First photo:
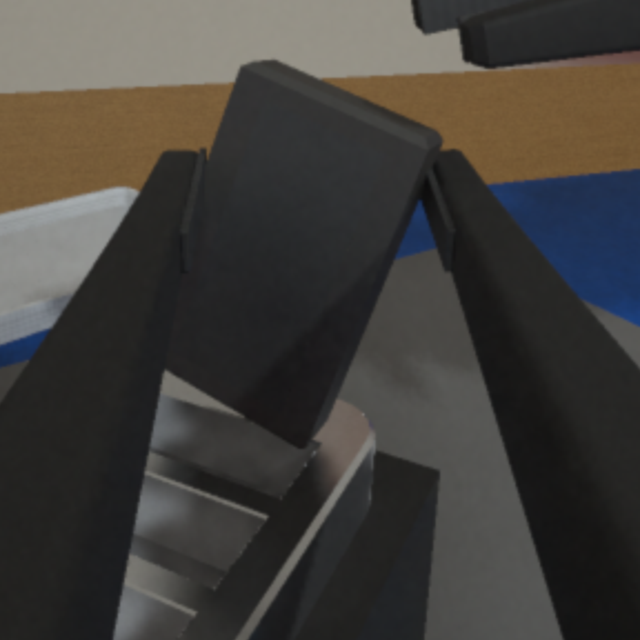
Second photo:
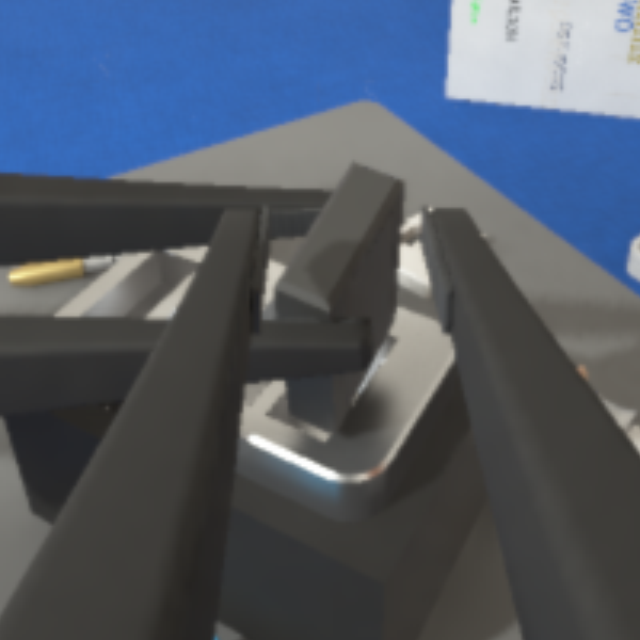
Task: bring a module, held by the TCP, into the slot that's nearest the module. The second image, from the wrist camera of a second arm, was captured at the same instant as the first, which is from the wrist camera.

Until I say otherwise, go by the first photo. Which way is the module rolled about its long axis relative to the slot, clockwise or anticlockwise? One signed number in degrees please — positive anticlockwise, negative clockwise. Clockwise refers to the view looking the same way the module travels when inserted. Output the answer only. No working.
3

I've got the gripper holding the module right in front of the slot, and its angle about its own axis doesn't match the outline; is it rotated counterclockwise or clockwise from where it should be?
It's rotated 3° counterclockwise from where it should be.

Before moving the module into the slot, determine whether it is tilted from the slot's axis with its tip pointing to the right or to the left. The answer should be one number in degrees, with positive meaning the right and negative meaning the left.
-17

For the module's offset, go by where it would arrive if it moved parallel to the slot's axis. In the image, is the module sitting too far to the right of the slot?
Yes

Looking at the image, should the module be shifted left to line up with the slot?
Yes

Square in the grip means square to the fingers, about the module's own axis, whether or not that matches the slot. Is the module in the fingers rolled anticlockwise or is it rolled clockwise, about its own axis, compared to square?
Clockwise

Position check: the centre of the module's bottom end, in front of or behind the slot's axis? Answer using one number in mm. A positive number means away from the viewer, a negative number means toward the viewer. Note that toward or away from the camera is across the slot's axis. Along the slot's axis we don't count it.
2.4

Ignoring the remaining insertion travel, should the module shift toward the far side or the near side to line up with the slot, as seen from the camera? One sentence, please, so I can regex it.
It should shift toward the near side.

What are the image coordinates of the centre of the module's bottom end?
(231, 392)

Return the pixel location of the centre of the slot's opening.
(203, 435)

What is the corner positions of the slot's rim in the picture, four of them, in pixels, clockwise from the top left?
(89, 428), (140, 385), (319, 443), (280, 497)

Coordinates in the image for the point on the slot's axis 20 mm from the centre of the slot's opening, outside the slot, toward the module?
(205, 337)

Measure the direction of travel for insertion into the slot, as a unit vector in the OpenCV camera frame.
[-0.04, 0.97, 0.24]

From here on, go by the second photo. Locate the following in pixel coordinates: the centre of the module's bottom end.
(344, 367)

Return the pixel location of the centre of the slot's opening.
(335, 375)

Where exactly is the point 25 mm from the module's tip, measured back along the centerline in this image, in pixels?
(343, 316)

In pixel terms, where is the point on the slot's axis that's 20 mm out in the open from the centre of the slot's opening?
(334, 317)

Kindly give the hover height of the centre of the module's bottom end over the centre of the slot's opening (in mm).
7.4

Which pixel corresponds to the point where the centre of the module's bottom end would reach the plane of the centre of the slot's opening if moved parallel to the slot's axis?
(344, 389)

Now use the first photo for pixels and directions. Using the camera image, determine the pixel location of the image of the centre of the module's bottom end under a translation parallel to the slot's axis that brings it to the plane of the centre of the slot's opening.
(230, 428)
